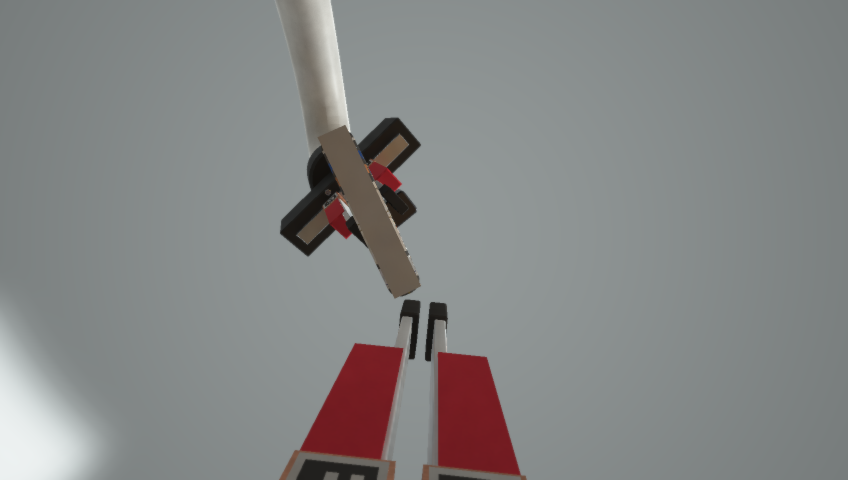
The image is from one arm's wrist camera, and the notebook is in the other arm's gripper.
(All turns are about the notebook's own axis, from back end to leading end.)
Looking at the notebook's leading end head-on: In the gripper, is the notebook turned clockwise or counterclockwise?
clockwise

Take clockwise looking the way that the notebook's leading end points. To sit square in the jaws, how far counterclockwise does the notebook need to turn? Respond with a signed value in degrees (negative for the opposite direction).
-20
